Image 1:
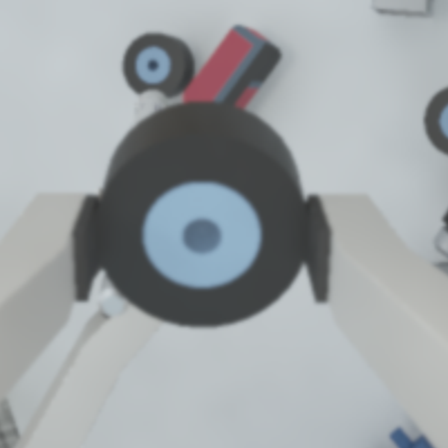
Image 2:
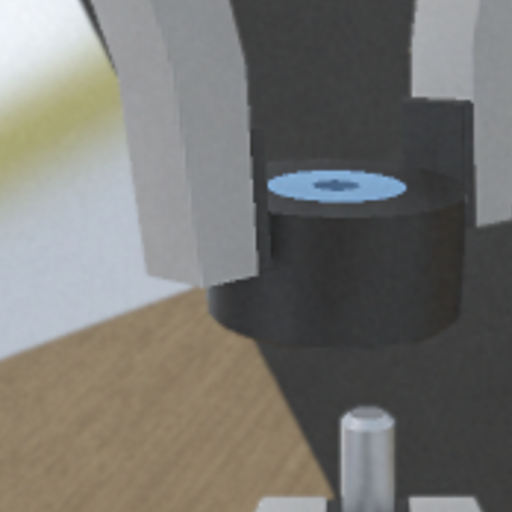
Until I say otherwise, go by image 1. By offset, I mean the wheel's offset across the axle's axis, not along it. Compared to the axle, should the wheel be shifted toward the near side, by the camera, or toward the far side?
Toward the far side, 28.7 mm.
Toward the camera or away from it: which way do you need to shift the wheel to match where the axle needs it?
Away
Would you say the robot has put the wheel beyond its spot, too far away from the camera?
No
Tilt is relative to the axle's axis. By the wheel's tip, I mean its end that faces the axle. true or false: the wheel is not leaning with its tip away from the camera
true
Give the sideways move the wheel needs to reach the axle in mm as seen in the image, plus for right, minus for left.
-14.9 mm
